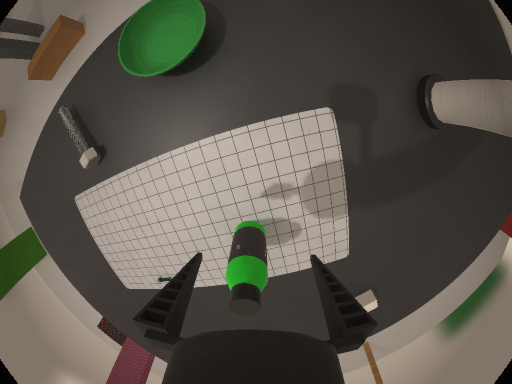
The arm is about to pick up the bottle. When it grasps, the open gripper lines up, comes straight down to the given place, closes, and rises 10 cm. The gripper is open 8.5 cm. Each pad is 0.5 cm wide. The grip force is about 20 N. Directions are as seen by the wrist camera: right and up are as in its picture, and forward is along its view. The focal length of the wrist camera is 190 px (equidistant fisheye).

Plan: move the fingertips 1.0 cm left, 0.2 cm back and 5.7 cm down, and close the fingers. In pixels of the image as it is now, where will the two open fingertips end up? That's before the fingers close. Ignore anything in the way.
[196, 313] and [293, 317]

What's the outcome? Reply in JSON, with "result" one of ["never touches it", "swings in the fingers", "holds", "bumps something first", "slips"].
{"result": "never touches it"}
